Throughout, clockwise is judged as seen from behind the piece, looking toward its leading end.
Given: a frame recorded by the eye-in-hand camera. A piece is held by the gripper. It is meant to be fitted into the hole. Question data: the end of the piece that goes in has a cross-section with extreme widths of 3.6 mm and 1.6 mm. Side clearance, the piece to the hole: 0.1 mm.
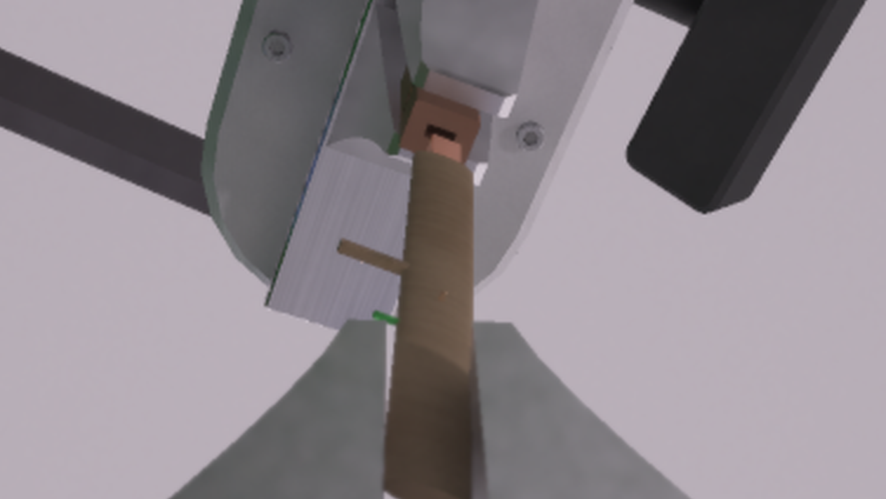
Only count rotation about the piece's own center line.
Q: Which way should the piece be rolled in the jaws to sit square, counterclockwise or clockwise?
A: Counterclockwise

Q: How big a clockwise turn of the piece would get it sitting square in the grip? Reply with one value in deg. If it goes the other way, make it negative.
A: -20
